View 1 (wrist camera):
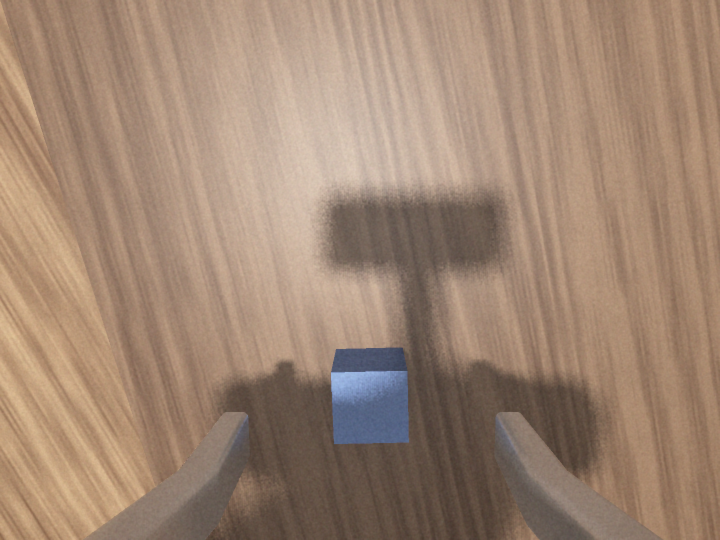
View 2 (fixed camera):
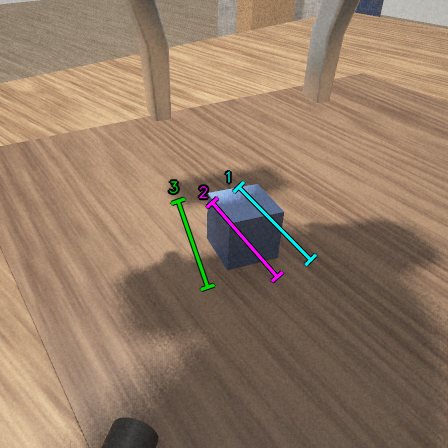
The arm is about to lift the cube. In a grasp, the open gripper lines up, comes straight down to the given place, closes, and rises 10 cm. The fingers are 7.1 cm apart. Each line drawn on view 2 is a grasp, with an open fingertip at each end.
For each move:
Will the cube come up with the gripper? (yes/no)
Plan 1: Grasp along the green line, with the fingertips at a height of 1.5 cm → no
